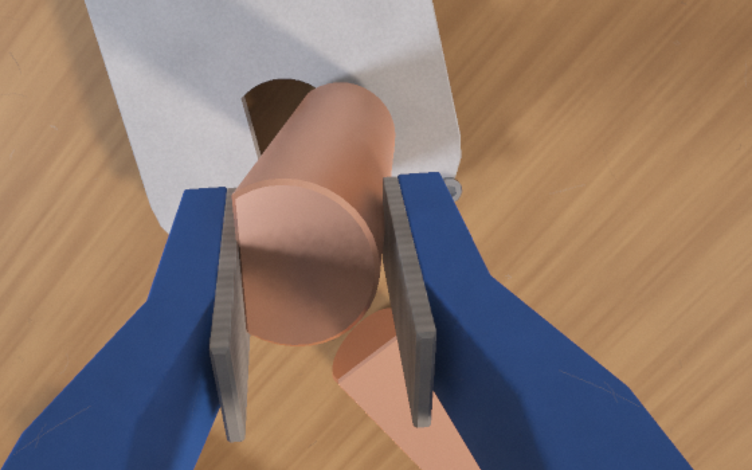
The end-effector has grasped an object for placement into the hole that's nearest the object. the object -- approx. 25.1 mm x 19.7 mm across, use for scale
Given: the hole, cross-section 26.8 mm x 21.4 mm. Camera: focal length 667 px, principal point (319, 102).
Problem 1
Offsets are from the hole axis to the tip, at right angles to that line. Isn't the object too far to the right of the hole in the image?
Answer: Yes
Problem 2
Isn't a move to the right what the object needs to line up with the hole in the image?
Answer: No
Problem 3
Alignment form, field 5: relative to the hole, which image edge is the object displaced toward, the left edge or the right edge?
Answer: Right edge
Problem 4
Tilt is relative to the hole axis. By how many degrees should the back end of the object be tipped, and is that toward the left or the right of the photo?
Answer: 7°, toward the right.
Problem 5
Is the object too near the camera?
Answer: Yes
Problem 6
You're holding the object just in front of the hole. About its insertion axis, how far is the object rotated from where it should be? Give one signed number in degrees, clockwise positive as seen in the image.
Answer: +10°
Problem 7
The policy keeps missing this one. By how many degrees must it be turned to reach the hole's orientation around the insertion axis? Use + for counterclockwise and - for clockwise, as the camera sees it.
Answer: 10°
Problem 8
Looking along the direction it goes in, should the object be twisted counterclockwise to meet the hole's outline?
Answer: Yes.
